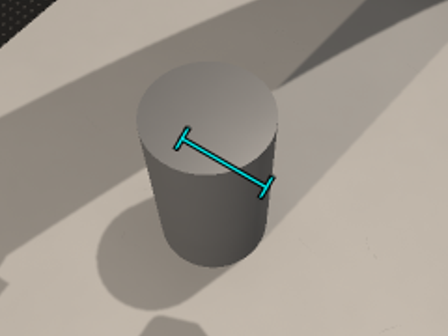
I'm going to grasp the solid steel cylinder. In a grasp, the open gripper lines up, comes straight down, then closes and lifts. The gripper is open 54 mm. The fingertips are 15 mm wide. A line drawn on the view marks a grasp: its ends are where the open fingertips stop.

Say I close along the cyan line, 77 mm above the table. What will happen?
A finger hits the solid steel cylinder on the way in.
